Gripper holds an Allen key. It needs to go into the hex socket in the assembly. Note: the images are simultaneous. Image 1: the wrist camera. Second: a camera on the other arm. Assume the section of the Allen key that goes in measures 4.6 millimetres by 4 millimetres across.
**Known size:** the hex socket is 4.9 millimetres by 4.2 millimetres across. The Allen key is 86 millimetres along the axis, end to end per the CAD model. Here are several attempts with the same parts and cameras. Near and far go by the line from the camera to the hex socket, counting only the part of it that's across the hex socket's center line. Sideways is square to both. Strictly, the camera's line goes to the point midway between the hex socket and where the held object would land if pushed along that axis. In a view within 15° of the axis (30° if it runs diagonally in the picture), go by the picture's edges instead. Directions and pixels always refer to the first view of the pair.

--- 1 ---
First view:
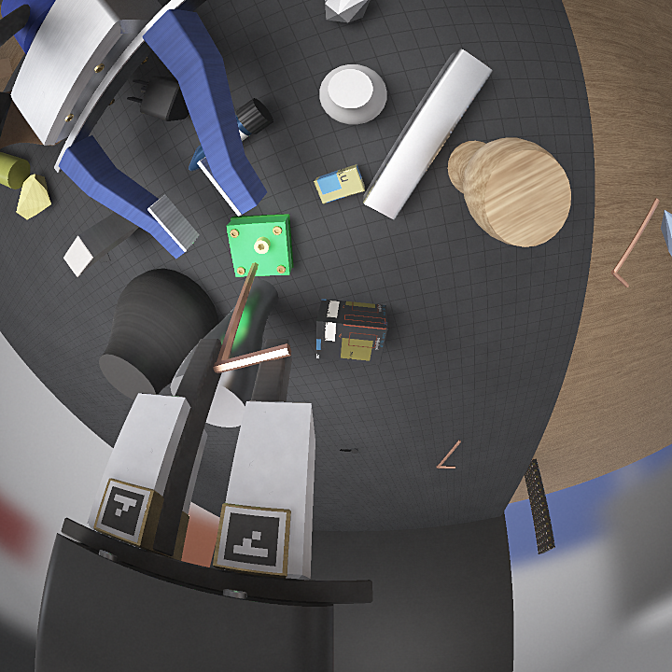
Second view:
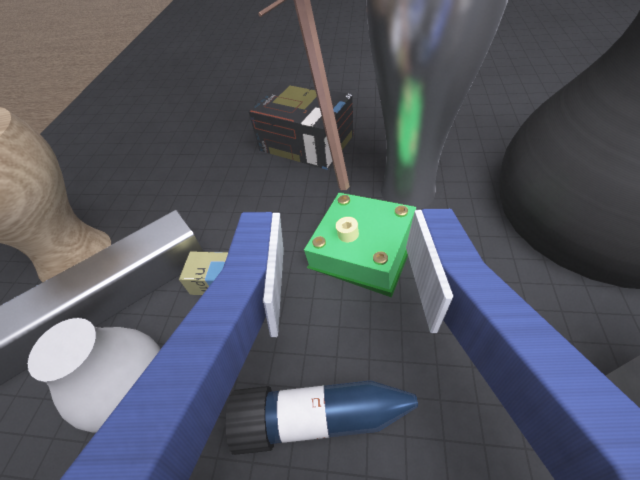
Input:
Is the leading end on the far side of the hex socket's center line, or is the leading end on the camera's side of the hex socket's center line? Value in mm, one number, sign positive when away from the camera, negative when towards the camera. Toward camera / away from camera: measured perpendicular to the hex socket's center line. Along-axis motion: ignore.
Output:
+3.0

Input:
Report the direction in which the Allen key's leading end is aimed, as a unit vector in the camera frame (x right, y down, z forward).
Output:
[-0.05, -0.66, 0.75]

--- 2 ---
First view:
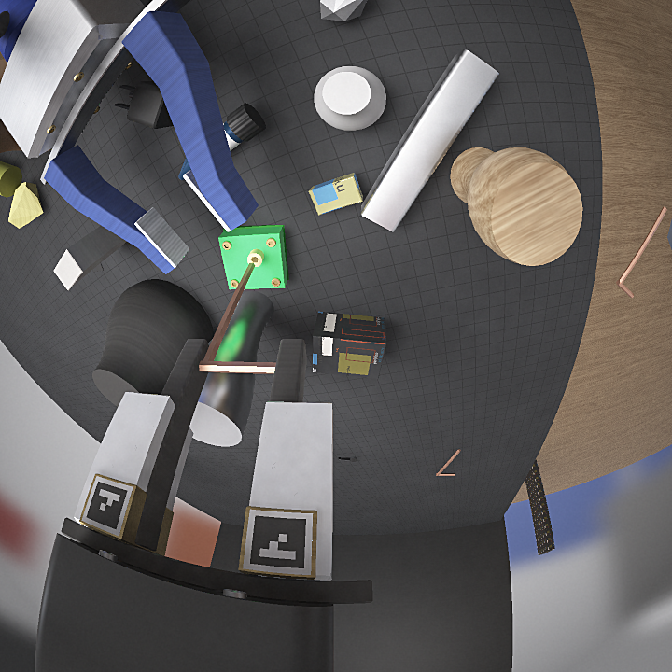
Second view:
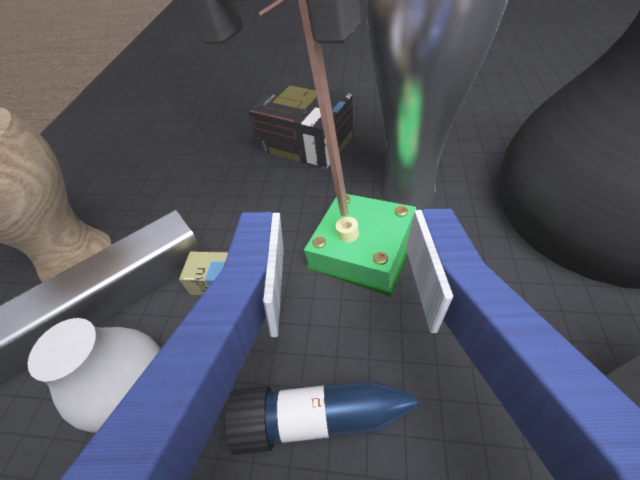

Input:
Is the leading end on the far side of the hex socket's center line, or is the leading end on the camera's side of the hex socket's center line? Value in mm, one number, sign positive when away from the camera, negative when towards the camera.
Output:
0.0

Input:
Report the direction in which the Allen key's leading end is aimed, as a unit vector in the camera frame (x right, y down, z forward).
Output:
[0.00, -0.66, 0.76]

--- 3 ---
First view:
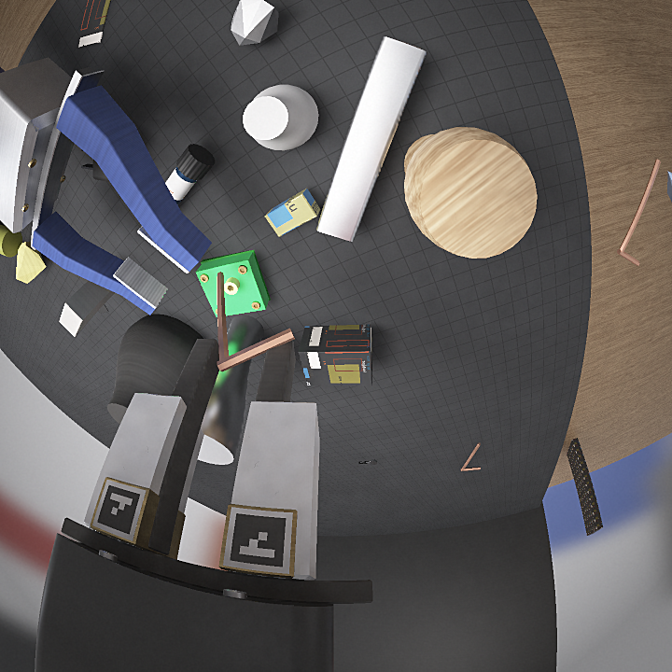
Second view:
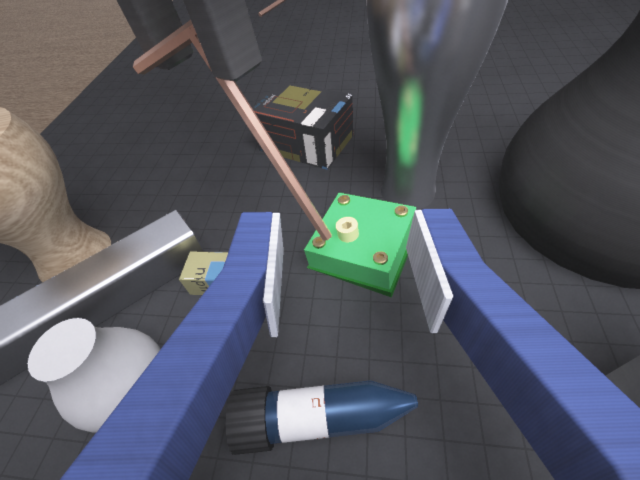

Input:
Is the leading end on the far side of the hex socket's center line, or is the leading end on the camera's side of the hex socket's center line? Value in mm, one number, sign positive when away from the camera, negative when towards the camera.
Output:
-11.2

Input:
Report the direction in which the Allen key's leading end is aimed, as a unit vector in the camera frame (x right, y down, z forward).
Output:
[-0.34, -0.58, 0.74]
